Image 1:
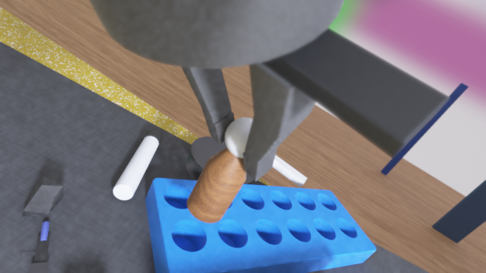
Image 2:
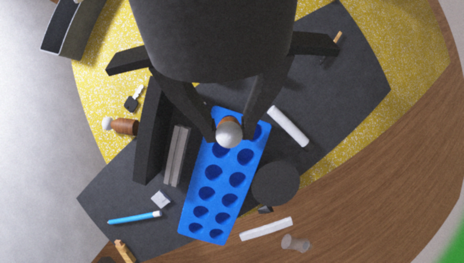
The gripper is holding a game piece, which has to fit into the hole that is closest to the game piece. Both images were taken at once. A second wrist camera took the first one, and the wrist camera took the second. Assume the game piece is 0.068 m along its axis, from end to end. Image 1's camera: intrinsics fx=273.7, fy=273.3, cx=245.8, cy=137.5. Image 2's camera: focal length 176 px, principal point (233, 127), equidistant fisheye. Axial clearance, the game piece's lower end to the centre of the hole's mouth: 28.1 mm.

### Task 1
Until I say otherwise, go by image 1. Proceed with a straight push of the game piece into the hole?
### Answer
Yes. It's lined up and straight, so guide it straight in.
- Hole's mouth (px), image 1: (189, 235)
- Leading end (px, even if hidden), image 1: (205, 207)
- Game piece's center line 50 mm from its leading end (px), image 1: (239, 147)
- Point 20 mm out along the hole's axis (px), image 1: (200, 216)
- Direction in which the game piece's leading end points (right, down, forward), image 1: [-0.45, 0.78, 0.44]
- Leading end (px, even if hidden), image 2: (229, 127)
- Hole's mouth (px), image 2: (229, 124)
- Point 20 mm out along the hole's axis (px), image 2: (229, 126)
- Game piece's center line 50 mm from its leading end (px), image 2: (229, 133)
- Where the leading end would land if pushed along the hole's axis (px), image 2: (229, 124)
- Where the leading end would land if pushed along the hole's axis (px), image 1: (189, 235)
